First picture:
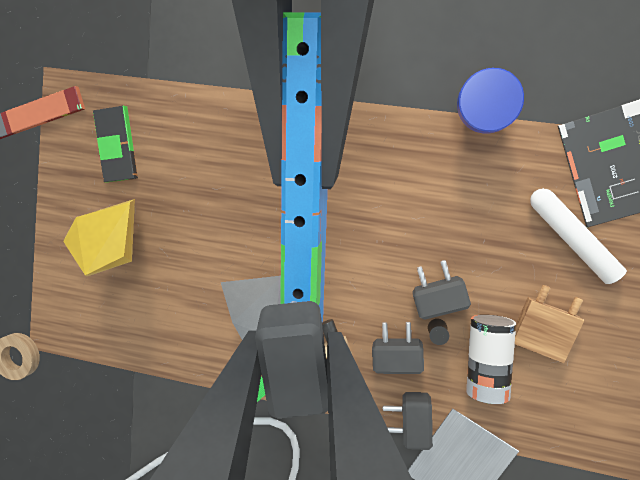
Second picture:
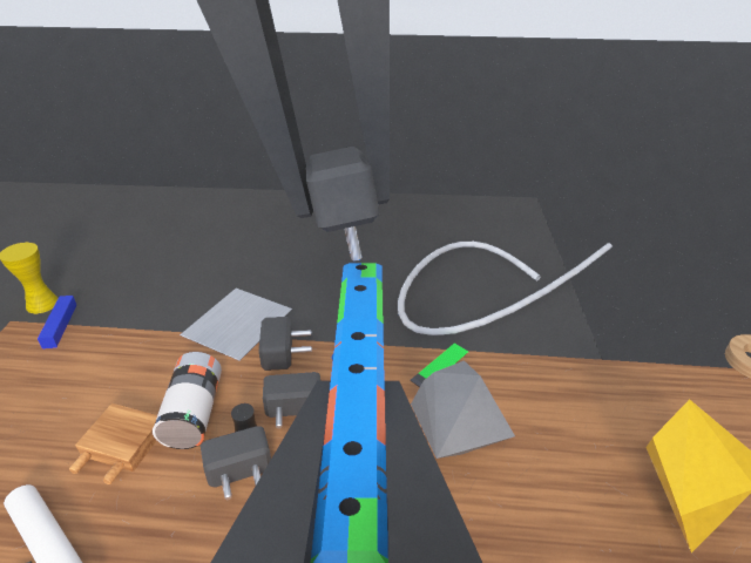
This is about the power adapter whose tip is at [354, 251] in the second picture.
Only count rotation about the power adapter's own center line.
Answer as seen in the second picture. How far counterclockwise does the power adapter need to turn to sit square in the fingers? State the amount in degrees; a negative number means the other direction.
-8

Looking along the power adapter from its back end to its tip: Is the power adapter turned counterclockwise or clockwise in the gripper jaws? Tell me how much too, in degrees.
Counterclockwise, 8 deg

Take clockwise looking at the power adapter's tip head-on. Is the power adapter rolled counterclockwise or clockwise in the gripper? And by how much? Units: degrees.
Clockwise, 8 deg
